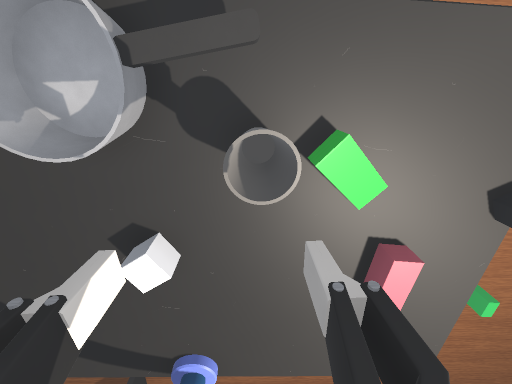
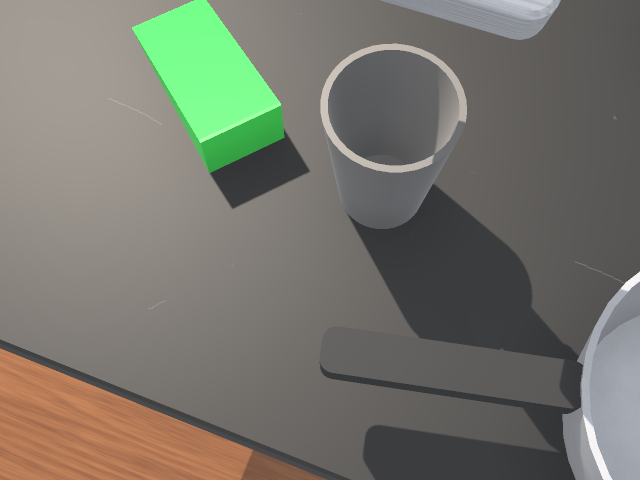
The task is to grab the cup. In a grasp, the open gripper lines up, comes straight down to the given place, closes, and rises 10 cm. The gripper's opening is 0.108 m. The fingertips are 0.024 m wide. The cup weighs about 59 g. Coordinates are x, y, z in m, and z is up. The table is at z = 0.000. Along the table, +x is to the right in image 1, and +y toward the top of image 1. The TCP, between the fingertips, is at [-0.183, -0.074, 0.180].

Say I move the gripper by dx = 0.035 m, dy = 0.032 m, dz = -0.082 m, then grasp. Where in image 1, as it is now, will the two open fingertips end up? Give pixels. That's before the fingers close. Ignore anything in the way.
[202, 170] and [326, 165]

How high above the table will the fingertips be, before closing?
0.098 m

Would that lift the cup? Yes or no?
No

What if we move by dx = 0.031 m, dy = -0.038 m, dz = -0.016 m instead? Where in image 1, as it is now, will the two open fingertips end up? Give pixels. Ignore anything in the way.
[188, 291] and [336, 284]

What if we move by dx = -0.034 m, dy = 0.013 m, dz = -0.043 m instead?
[99, 212] and [247, 206]
